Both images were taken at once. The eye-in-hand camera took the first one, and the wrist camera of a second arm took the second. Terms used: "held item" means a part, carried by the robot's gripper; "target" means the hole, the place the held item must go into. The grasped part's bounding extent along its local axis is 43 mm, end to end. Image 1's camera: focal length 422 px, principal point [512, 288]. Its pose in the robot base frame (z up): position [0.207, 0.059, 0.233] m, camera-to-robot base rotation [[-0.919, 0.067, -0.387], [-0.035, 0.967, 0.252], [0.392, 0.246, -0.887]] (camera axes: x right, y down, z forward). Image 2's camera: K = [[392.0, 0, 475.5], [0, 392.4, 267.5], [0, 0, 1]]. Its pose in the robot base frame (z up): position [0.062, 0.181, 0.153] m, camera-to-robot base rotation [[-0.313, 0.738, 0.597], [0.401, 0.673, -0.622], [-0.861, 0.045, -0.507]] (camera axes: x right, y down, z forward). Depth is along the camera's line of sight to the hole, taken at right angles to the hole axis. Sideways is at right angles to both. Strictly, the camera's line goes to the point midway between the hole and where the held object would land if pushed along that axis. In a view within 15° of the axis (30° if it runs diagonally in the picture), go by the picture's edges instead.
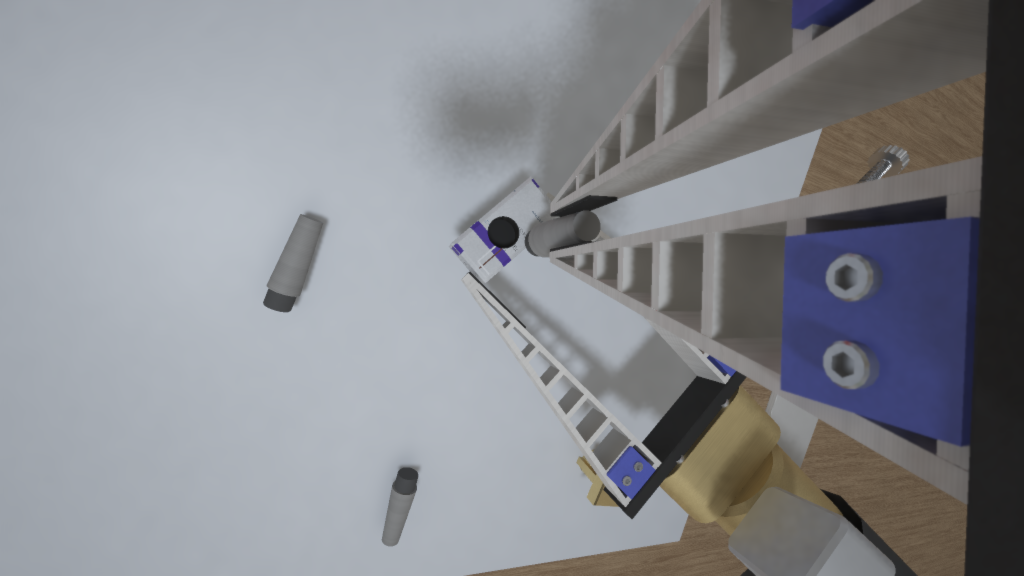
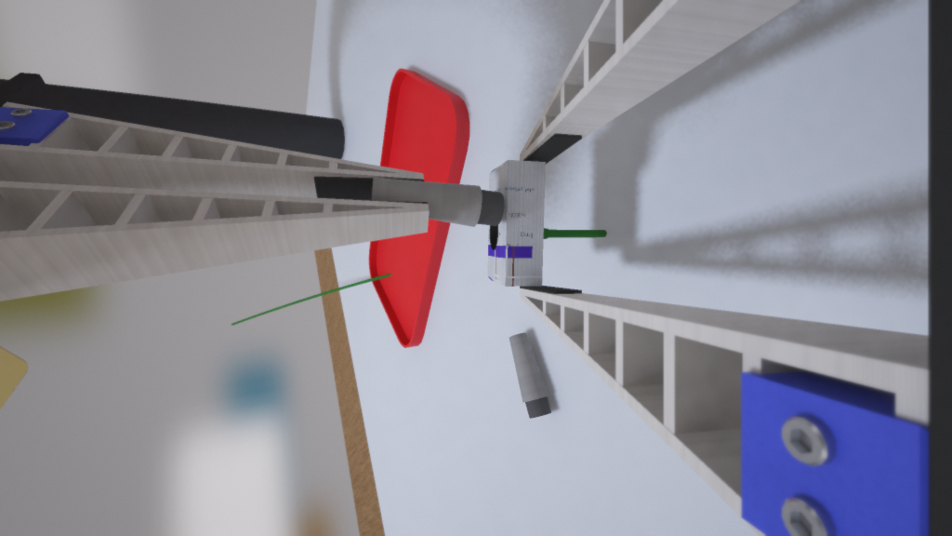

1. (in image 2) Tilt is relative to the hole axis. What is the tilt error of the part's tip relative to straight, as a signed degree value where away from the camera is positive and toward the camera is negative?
+3°

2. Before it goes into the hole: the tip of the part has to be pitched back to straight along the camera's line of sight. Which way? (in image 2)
Toward the lens

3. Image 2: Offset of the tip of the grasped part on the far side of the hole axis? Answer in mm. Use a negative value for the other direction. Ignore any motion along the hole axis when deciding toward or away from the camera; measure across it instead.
-12

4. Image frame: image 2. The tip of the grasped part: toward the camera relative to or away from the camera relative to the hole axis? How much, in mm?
toward, 12 mm
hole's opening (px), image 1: [503, 232]
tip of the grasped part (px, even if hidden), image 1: [537, 242]
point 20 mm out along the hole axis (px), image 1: [514, 225]
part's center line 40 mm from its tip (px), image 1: [582, 227]
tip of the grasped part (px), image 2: [498, 209]
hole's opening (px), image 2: [493, 232]
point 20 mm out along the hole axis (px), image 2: [442, 231]
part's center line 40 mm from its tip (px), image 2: [382, 194]
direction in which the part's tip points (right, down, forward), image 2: [0.96, 0.08, 0.27]
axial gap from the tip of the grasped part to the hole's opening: 2 mm
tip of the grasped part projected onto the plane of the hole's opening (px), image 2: [502, 209]
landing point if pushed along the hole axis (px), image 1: [536, 243]

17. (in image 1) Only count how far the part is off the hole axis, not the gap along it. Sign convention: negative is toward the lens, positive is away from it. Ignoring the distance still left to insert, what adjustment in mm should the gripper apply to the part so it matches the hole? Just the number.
-10

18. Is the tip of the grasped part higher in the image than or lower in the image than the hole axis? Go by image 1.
lower

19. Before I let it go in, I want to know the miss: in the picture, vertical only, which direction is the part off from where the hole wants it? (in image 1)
Down
